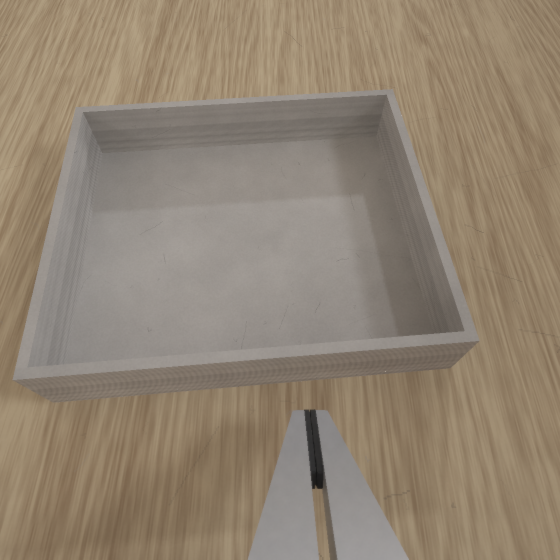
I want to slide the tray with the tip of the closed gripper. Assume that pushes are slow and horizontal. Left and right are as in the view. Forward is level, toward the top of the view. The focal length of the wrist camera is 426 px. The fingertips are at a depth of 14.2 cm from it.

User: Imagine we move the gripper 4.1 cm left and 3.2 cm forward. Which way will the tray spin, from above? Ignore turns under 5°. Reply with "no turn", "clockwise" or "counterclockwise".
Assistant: clockwise

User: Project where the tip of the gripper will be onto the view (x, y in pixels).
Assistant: (197, 327)

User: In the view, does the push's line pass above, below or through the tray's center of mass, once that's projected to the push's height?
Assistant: Below it
